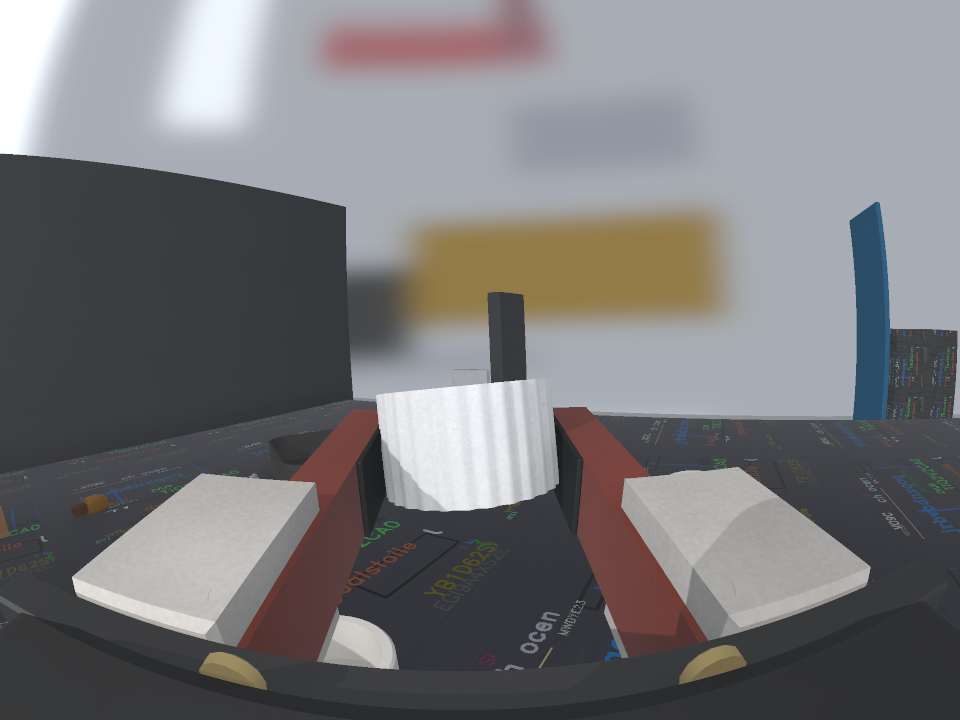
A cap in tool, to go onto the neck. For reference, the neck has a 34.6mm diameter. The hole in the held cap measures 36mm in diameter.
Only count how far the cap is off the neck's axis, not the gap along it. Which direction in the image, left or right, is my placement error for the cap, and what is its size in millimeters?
Right, 40.0 mm

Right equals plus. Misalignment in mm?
40.0 mm

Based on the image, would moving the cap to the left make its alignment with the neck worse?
No

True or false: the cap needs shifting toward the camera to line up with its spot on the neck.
True

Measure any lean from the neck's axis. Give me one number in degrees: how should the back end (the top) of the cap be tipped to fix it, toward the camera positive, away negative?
+9.0°
